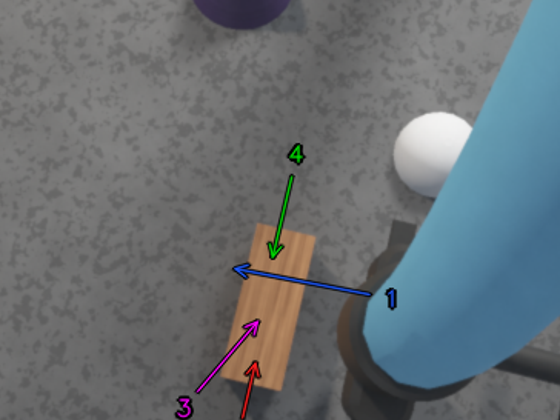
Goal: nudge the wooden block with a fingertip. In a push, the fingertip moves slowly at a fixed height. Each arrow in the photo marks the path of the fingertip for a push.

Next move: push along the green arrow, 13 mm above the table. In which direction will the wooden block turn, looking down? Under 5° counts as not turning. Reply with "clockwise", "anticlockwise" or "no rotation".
no rotation
